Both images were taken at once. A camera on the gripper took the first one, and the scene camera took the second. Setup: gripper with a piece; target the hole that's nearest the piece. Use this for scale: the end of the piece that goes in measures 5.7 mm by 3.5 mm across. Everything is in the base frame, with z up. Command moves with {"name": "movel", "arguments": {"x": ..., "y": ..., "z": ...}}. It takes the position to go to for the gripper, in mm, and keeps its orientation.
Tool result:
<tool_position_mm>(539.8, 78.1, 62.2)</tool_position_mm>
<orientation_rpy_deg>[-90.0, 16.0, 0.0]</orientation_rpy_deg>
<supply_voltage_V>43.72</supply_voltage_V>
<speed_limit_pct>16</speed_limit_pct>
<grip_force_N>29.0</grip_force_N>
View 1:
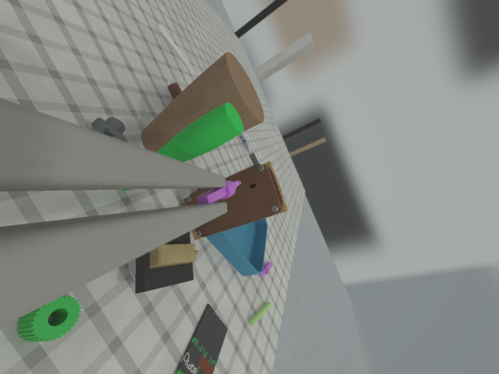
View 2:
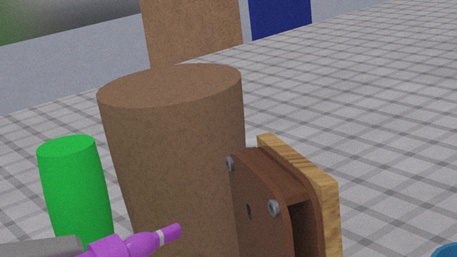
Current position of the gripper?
(539.8, 78.1, 62.2)
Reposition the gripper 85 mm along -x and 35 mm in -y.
{"name": "movel", "arguments": {"x": 454.8, "y": 43.1, "z": 62.2}}
